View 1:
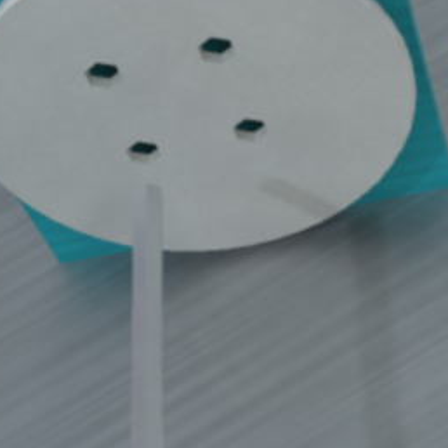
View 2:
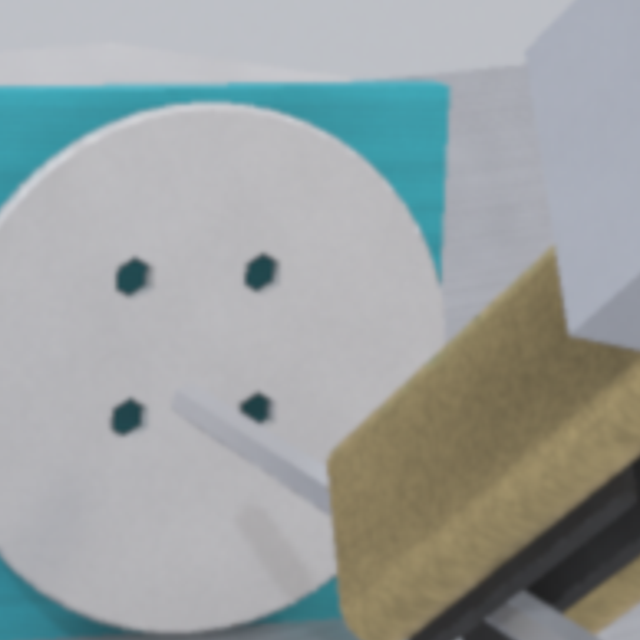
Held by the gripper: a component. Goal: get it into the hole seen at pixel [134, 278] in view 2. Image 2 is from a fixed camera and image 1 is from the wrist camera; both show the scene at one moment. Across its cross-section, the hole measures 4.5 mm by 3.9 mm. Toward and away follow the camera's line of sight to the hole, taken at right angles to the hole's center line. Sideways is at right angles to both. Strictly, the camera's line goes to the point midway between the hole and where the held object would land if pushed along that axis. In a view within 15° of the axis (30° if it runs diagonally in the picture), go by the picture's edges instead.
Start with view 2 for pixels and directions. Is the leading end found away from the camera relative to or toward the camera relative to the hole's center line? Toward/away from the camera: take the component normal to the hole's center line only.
Away
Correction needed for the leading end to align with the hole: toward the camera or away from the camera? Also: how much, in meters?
Toward, 0.0070 m
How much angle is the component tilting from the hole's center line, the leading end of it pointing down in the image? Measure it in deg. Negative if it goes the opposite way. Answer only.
0
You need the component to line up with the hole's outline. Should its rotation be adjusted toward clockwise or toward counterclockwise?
It should be adjusted toward counterclockwise.
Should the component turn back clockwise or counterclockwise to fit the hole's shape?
counterclockwise
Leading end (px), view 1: (148, 191)
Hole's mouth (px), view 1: (103, 75)
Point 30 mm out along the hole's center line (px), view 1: (97, 282)
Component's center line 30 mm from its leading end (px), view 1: (147, 407)
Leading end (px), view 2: (187, 400)
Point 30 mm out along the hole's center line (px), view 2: (250, 343)
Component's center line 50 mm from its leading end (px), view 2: (413, 547)
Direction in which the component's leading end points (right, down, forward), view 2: [-0.29, -0.12, 0.95]
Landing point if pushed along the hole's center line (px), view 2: (150, 376)
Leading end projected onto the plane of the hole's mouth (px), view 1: (148, 127)
